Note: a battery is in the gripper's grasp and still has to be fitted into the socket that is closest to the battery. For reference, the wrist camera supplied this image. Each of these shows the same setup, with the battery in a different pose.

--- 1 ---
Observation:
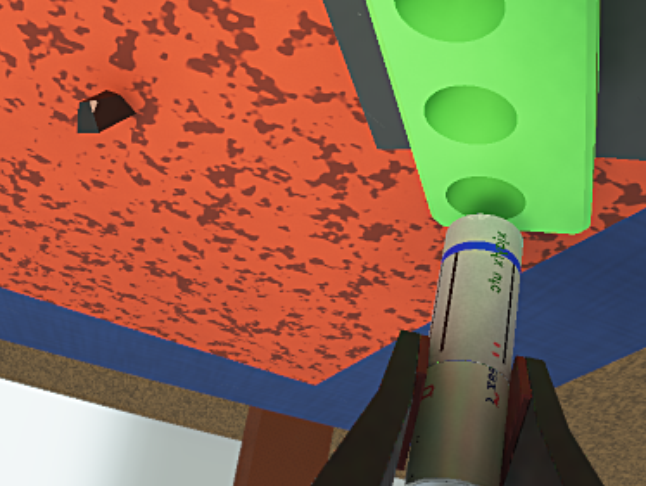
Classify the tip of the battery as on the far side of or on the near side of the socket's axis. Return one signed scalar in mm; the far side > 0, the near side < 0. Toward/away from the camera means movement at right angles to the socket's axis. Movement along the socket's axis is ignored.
-3

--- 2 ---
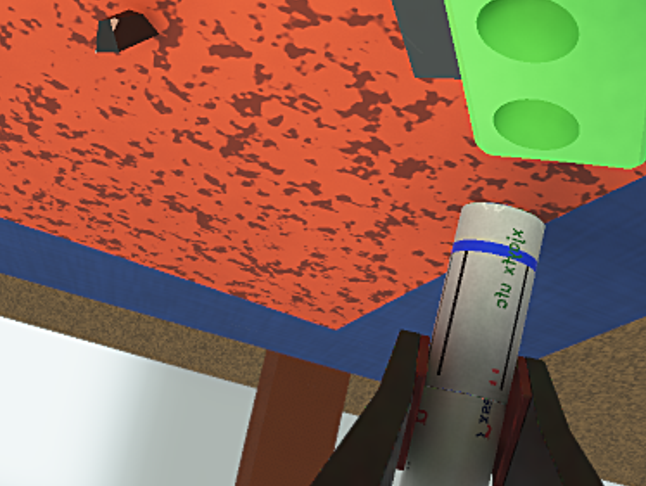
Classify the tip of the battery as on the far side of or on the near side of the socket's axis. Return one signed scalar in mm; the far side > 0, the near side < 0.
1

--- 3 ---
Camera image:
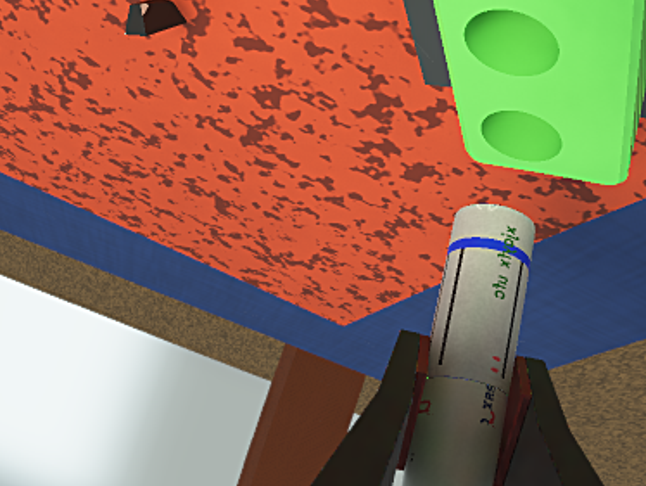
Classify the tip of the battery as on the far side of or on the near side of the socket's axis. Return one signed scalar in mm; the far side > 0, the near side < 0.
0

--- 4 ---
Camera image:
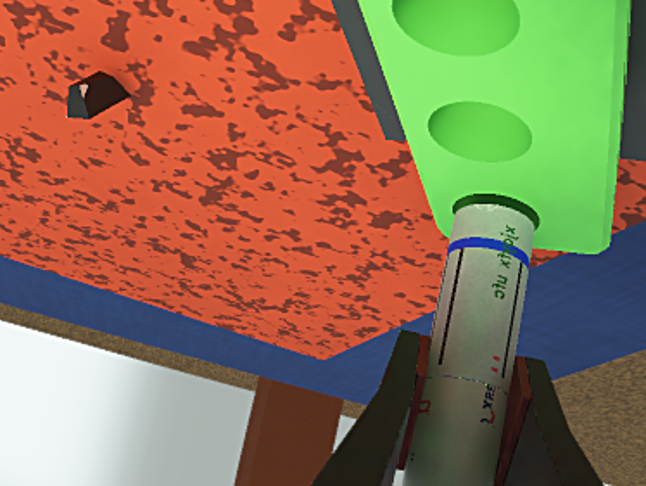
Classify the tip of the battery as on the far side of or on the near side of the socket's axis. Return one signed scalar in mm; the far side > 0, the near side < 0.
0

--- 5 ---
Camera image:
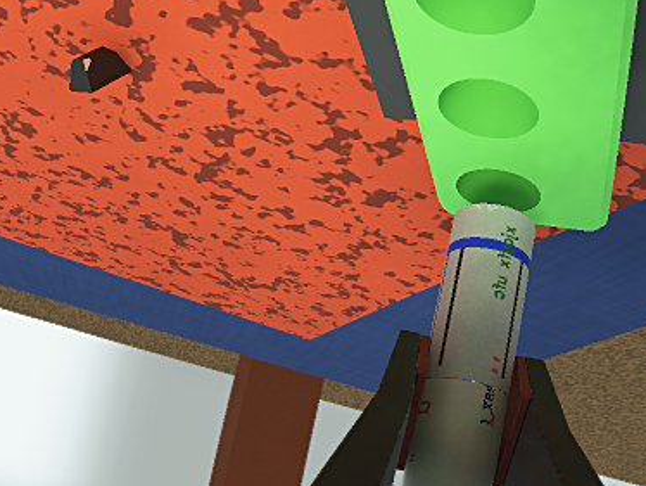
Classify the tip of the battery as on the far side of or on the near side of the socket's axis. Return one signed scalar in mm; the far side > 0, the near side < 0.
-3

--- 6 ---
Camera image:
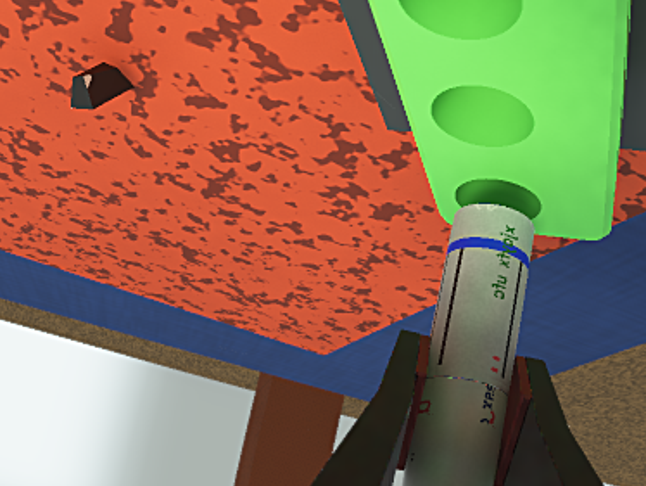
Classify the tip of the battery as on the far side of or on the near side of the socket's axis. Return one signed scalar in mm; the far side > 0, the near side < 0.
0

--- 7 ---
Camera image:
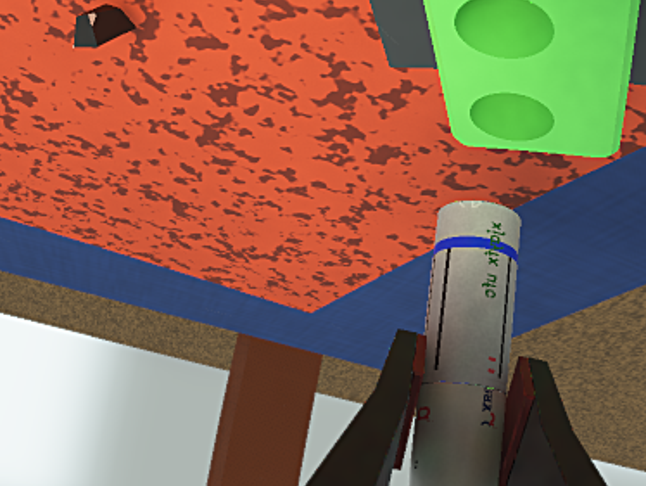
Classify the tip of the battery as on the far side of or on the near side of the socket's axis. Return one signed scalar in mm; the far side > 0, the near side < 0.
1

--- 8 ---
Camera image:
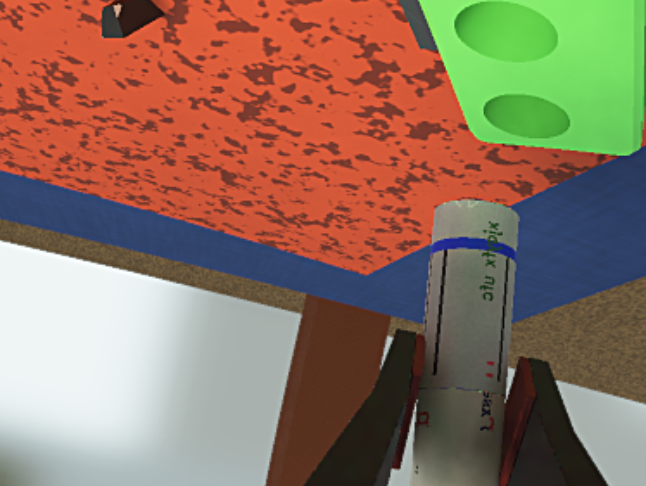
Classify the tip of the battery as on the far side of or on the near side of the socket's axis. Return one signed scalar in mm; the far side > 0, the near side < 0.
1
